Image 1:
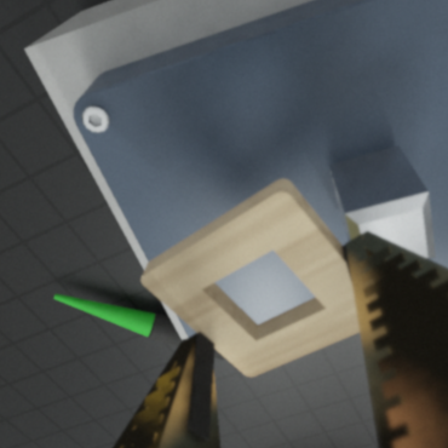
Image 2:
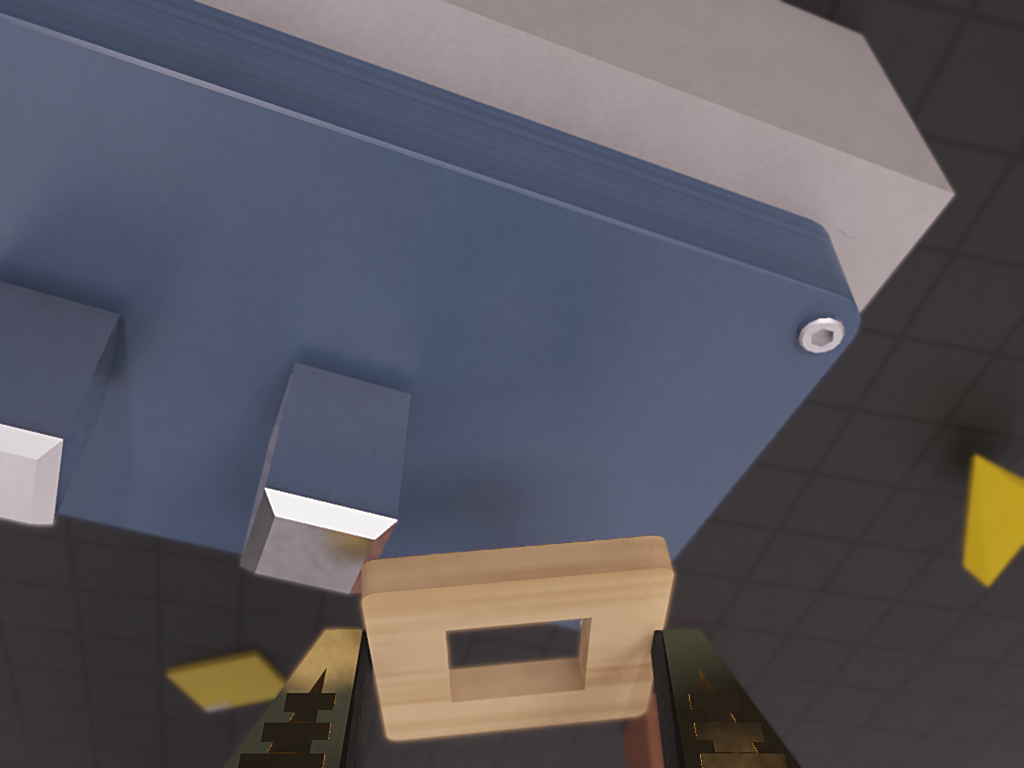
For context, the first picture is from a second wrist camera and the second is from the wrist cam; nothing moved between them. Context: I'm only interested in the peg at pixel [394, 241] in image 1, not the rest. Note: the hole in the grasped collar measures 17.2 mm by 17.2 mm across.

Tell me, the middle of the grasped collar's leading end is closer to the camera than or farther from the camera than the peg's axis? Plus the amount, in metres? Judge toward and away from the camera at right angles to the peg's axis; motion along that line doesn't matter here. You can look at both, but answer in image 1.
0.0000 m
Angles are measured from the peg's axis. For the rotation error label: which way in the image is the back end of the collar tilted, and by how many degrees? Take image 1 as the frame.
Left, 6°
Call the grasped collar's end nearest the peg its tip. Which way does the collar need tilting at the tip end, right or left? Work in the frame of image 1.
Left
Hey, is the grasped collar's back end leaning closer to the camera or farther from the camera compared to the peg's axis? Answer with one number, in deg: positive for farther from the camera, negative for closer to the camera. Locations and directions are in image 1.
1
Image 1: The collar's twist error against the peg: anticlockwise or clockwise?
The twist error is anticlockwise.
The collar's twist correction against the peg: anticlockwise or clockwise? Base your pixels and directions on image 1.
The twist correction is clockwise.
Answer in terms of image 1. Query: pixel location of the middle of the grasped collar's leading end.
[265, 282]
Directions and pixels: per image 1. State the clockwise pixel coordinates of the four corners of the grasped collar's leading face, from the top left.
[143, 264], [285, 174], [388, 301], [250, 362]
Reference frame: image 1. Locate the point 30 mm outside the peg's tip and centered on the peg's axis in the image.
[445, 355]
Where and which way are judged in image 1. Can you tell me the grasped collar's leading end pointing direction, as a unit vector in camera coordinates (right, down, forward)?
[0.11, -0.61, 0.78]
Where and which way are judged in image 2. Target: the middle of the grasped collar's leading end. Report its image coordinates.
[514, 628]
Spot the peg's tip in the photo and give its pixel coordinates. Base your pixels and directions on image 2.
[313, 556]
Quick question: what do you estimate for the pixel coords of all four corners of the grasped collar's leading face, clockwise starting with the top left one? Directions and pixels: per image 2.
[359, 558], [666, 532], [639, 684], [386, 708]
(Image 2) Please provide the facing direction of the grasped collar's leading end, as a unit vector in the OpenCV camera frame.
[-0.11, -0.70, 0.70]
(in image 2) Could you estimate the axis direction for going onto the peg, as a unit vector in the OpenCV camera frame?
[0.00, -0.68, 0.73]
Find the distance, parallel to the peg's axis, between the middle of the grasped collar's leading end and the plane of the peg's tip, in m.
0.0036 m
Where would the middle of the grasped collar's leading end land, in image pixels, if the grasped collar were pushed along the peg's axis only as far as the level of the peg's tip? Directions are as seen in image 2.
[514, 604]
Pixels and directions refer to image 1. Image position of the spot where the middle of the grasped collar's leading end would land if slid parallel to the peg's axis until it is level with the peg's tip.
[264, 272]
